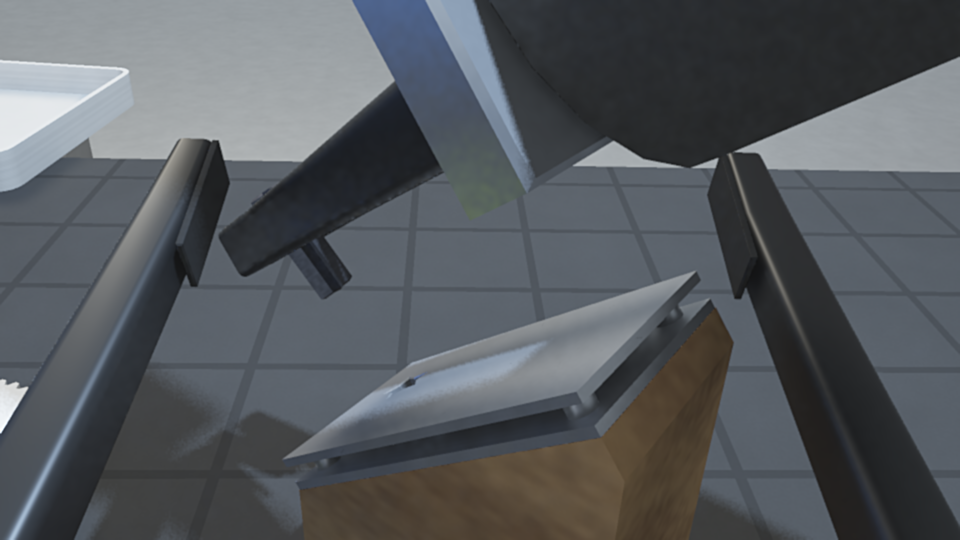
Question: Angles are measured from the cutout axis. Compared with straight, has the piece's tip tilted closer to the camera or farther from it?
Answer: Farther from the camera.
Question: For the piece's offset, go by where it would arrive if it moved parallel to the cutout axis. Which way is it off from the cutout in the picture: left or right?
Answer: Left
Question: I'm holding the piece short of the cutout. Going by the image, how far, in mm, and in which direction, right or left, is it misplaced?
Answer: 2.6 mm, left
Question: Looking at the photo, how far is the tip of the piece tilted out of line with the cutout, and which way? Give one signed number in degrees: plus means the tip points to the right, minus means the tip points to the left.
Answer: 7°
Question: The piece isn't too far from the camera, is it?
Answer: Yes, it is.
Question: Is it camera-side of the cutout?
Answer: No.
